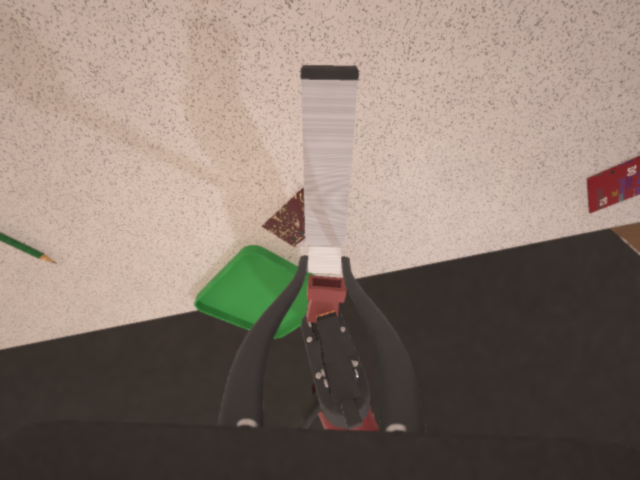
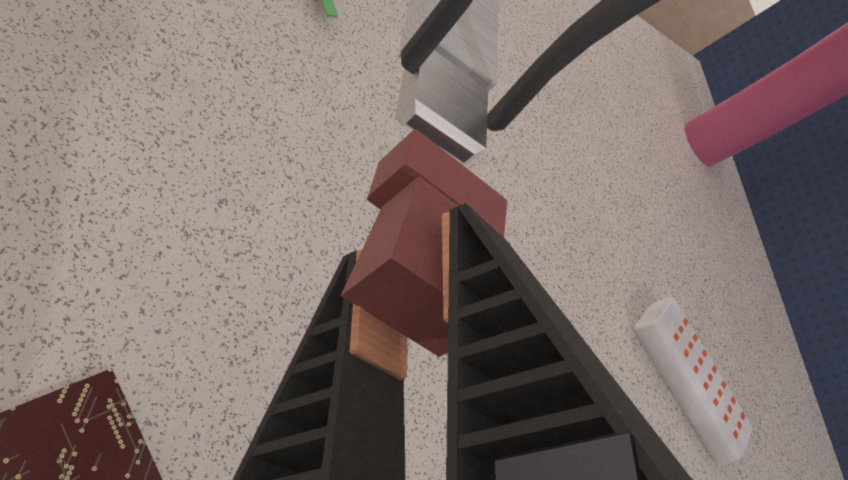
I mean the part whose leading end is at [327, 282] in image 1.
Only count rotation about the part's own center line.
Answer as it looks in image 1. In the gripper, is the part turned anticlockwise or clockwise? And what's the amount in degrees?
Clockwise, 15 degrees

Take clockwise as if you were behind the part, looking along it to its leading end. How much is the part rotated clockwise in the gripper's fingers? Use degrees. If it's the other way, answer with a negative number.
-15
